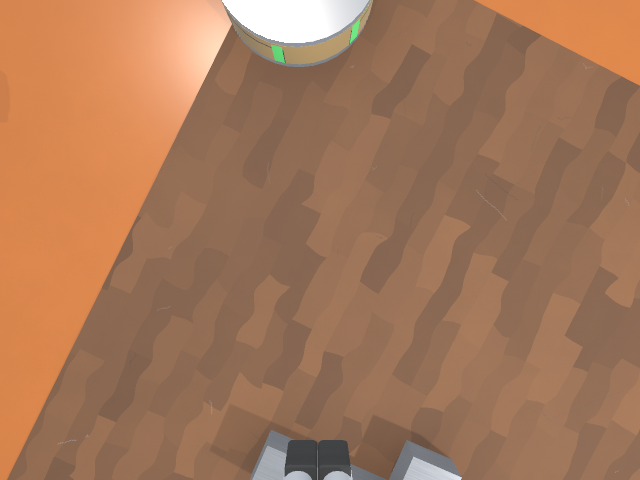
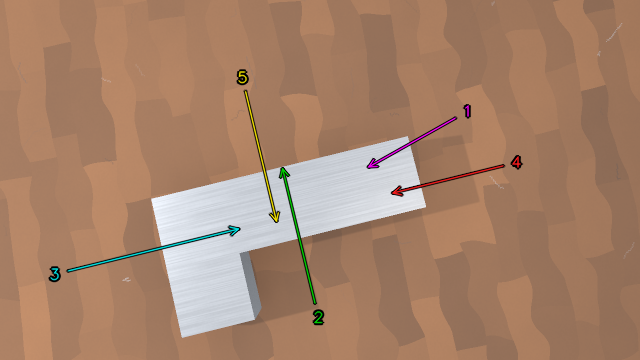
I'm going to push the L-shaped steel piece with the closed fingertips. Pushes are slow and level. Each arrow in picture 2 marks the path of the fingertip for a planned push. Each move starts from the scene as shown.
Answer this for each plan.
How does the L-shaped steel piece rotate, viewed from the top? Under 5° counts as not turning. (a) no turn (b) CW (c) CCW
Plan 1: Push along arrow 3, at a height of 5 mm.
a
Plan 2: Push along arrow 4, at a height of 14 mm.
a
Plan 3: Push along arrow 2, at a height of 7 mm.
c
